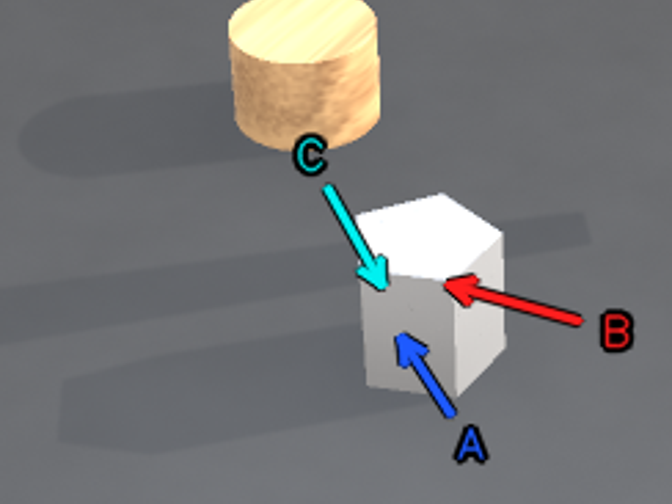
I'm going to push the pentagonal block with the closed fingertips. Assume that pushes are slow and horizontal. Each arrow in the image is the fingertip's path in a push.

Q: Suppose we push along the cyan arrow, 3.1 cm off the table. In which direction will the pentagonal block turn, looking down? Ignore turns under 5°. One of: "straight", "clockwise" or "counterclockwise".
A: counterclockwise
